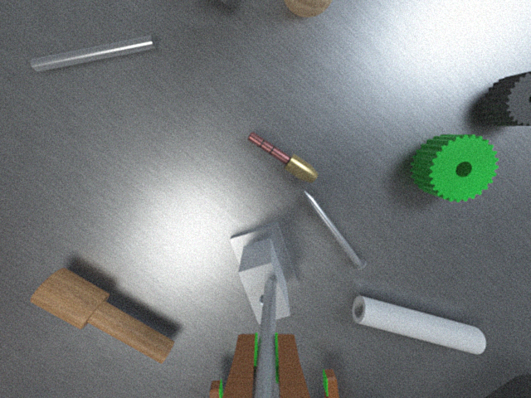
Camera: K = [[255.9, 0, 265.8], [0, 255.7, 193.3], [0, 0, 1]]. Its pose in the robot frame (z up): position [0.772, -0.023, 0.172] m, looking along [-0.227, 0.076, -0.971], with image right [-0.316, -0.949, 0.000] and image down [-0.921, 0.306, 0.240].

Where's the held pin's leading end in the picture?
(270, 284)
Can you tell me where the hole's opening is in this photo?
(266, 299)
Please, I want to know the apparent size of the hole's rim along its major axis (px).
12 px
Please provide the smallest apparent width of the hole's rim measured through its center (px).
11 px
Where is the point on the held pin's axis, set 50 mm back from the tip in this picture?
(265, 363)
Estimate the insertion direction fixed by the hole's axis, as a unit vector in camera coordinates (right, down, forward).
[0.00, -0.24, 0.97]
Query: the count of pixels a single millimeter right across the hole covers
1.7
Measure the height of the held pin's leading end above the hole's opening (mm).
3.1 mm
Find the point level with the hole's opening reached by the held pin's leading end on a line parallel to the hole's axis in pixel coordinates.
(270, 281)
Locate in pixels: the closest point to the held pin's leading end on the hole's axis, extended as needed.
(266, 303)
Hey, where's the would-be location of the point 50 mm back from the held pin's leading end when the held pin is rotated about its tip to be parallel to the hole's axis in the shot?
(273, 363)
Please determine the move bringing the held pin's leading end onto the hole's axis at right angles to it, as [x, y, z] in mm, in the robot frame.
[-10.5, 6.2, 0.0]
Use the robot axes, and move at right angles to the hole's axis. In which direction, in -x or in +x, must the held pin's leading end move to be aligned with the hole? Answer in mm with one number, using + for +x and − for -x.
-10.5
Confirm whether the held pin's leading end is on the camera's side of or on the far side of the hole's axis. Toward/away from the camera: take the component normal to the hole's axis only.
Camera's side
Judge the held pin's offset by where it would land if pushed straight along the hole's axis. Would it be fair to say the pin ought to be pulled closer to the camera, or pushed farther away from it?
pushed
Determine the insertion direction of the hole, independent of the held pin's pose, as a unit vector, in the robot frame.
[0.00, 0.00, -1.00]
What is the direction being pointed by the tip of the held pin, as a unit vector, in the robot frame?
[-0.02, -0.05, -1.00]
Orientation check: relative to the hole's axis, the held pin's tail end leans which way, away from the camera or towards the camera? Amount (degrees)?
0 degrees
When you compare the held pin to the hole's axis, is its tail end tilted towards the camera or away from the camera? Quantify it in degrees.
0 degrees
